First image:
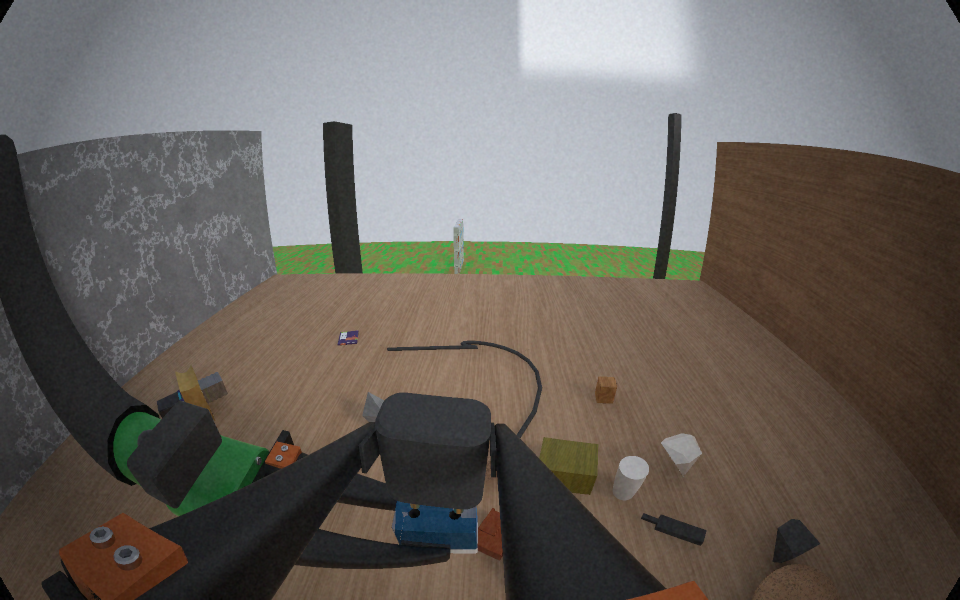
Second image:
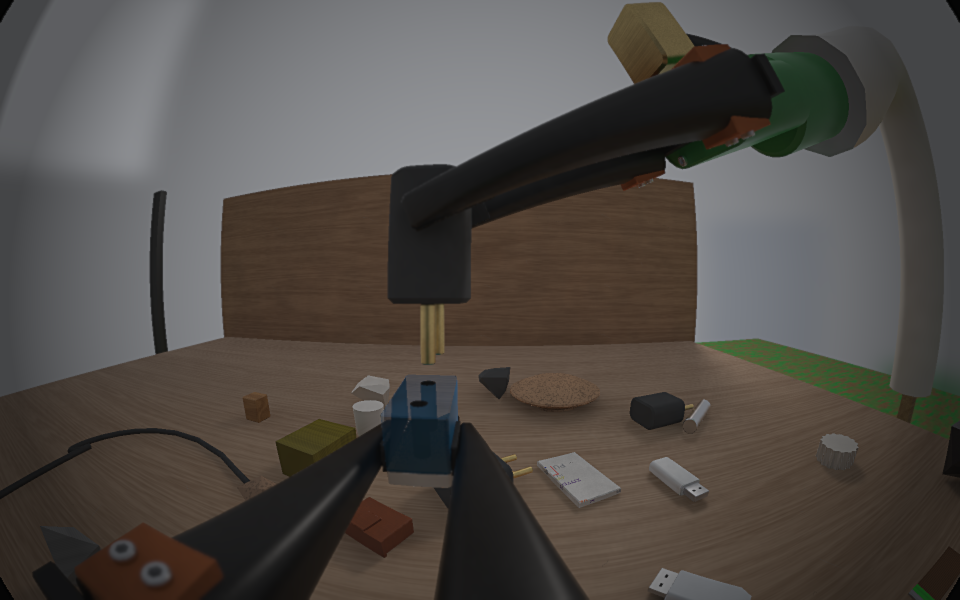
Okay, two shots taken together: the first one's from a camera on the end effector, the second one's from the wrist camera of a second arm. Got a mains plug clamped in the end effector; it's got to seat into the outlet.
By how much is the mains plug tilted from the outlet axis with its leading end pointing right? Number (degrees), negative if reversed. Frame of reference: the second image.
-1
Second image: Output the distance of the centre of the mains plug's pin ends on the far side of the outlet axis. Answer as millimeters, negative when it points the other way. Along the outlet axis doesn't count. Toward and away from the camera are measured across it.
2.1
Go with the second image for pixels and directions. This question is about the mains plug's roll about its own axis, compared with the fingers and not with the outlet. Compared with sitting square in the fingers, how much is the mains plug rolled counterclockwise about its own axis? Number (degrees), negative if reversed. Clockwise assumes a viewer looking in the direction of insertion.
-2
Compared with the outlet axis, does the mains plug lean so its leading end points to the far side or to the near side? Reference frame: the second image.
near side
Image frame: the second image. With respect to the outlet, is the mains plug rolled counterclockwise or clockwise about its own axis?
clockwise
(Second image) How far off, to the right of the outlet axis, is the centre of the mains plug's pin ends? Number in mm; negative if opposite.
3.6
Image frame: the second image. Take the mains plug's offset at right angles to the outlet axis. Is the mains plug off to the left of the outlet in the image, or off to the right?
It's off to the right.
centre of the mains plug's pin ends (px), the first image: (436, 508)
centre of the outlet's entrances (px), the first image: (434, 514)
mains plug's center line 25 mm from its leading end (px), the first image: (435, 475)
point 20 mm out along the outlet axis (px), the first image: (428, 490)
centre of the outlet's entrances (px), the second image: (423, 392)
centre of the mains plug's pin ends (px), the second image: (433, 358)
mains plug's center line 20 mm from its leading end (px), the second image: (433, 297)
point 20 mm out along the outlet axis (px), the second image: (421, 332)
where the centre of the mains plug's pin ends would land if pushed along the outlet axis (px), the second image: (434, 390)
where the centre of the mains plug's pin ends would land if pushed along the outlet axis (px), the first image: (439, 520)
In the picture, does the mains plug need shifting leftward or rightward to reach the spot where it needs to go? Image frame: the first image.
It needs shifting leftward.
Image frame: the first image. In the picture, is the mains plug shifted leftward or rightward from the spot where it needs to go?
It's shifted rightward.
